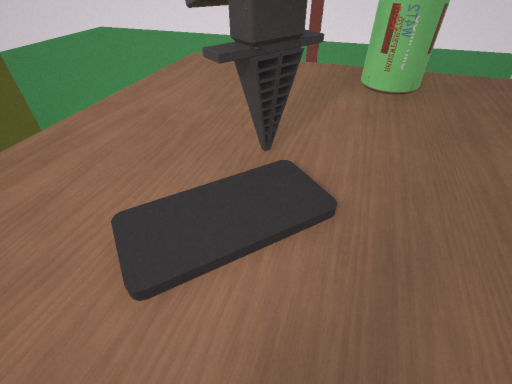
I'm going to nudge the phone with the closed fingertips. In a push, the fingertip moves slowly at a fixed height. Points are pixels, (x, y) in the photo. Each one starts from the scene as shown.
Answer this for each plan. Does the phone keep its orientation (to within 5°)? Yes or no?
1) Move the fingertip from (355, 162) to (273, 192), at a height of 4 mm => Yes
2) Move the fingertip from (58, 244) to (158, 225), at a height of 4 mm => Yes
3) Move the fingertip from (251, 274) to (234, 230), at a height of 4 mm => Yes
